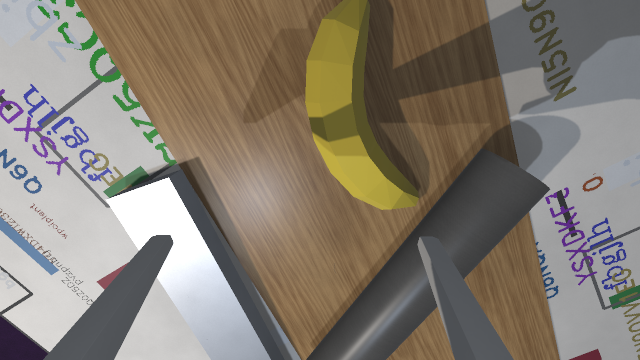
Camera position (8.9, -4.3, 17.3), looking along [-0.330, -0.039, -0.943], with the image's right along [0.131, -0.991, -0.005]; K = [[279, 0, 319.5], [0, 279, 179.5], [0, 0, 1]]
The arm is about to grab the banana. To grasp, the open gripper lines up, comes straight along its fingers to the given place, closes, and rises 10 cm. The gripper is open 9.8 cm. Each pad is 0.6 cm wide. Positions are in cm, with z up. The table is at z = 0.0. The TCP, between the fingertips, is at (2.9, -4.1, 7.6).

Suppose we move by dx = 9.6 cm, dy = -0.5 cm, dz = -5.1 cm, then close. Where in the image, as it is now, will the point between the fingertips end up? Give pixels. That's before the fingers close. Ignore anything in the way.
(337, 0)

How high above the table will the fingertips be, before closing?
2.5 cm

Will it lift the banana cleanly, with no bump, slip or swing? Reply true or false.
false

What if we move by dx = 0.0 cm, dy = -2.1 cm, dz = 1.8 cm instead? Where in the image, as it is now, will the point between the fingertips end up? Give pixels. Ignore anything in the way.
(350, 274)

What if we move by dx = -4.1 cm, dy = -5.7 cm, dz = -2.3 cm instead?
(398, 296)

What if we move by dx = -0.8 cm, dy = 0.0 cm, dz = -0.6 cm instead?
(294, 248)

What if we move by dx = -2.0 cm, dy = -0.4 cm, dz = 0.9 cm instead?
(299, 297)
